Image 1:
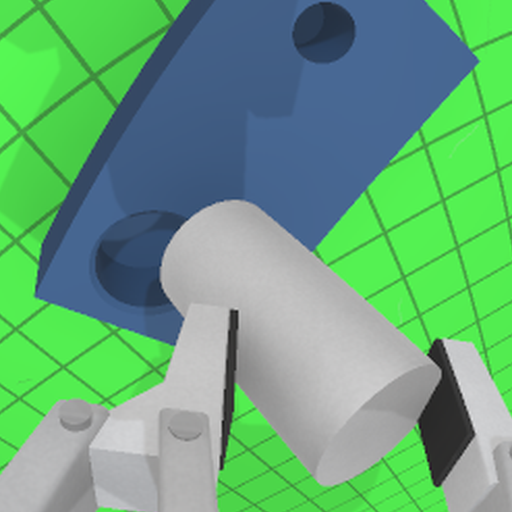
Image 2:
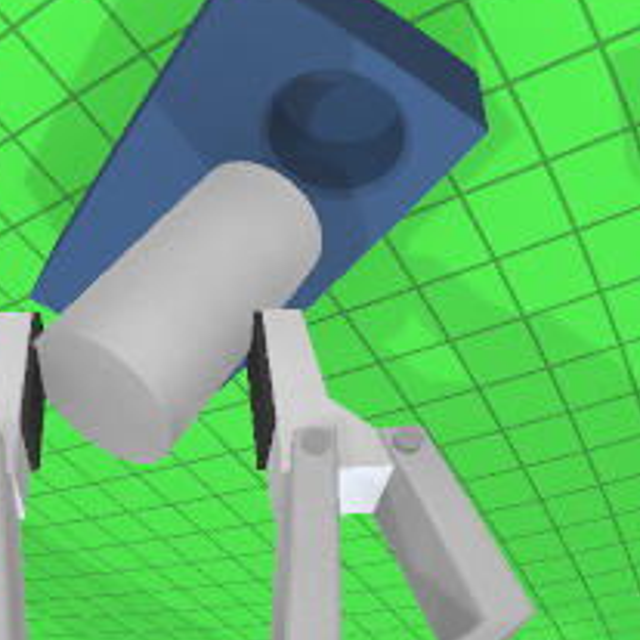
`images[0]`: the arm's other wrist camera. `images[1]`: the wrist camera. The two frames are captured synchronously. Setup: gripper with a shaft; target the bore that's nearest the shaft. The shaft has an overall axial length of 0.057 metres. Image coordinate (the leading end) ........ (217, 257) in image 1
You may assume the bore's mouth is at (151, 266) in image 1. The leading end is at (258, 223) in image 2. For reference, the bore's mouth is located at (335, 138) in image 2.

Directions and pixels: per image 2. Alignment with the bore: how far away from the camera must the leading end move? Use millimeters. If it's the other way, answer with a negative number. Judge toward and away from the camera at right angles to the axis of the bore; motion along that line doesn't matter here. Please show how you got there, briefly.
Image 2: leading end at (258, 223), bore at (335, 138)
Image 1: leading end at (217, 257), bore at (151, 266)
Let g be the gap along the axis, d the offset away from image 2's camera, and s the offset to the right in image 2
s ≈ -13.2 mm
In image 2 it looks 19.9 mm out along the axis: 0.54 g + 0.84 d + 0.06 s = 19.9
In image 1 it looks 0.3 mm out along the axis: 0.57 g - 0.81 d - 0.16 s = 0.3
Solving: g = 16.6 mm, d = 13.9 mm
Answer: -13.9
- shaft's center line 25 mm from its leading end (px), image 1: (279, 320)
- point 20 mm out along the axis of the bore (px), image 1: (158, 313)
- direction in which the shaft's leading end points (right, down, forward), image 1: [-0.59, -0.64, 0.49]
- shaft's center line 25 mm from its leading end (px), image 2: (196, 291)
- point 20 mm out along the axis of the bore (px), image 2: (328, 192)
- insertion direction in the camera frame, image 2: [0.26, -0.69, 0.68]
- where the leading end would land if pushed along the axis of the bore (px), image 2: (268, 178)
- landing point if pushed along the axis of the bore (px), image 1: (206, 221)

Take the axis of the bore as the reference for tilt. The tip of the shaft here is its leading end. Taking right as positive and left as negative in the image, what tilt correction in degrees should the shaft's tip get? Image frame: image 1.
19°
